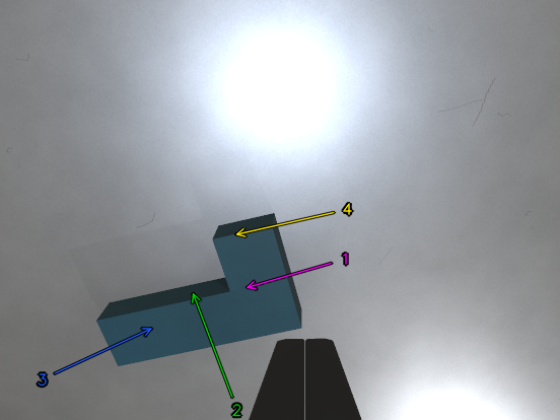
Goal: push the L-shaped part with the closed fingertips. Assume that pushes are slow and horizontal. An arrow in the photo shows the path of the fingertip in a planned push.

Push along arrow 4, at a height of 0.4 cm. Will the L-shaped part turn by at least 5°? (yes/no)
yes
